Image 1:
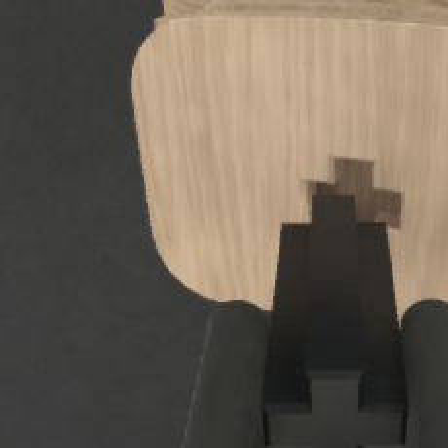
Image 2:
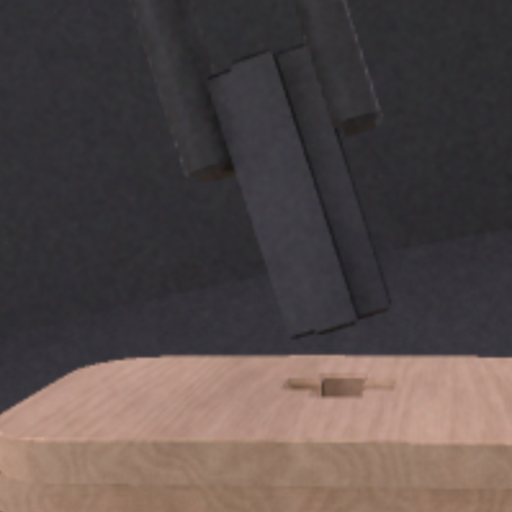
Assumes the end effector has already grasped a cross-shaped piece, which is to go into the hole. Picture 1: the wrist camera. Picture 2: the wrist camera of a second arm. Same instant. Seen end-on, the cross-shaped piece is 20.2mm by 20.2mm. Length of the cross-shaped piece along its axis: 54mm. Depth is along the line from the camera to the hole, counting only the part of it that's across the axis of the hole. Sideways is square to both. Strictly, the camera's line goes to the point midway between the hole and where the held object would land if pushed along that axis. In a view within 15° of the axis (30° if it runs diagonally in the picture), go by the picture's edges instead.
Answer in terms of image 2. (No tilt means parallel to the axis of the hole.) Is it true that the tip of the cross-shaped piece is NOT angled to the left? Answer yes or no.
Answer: yes

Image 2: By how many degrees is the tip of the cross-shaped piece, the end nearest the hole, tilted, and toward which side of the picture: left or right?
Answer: 17° to the right

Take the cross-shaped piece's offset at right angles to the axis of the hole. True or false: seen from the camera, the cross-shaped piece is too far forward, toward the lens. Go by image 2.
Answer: False

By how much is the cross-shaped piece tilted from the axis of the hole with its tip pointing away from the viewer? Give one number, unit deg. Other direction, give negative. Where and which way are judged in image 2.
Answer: -2

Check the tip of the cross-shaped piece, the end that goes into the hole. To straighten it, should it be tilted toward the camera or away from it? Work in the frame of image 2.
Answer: Away from it
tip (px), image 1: (333, 238)
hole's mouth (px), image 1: (352, 206)
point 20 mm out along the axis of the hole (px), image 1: (323, 250)
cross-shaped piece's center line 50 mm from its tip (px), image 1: (334, 409)
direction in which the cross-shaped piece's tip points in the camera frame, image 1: [0.03, -0.66, 0.75]
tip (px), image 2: (342, 323)
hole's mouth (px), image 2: (340, 384)
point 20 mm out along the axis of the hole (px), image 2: (339, 283)
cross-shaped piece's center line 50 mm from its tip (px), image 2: (265, 81)
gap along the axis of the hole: 11.9 mm
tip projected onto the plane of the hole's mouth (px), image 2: (343, 382)
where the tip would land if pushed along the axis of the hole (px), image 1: (350, 212)
